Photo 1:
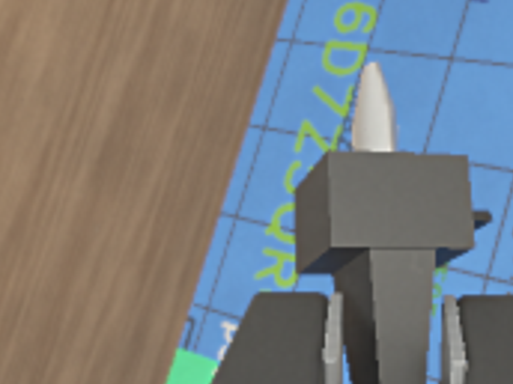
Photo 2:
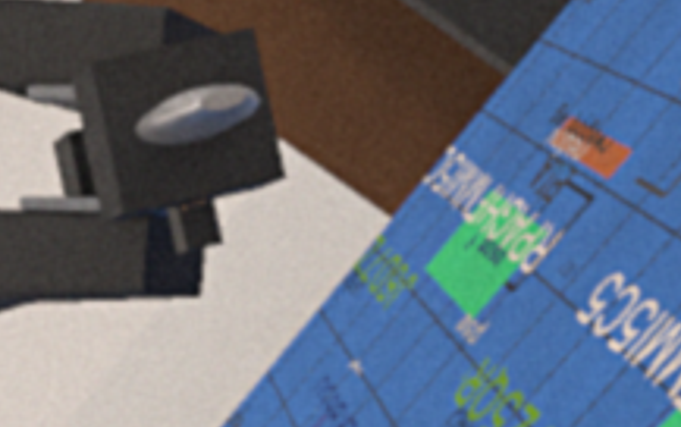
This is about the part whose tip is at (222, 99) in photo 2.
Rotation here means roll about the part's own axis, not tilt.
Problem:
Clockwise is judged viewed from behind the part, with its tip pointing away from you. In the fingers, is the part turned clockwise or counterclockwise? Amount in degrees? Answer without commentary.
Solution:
16 degrees clockwise
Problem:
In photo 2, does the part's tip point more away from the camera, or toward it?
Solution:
toward
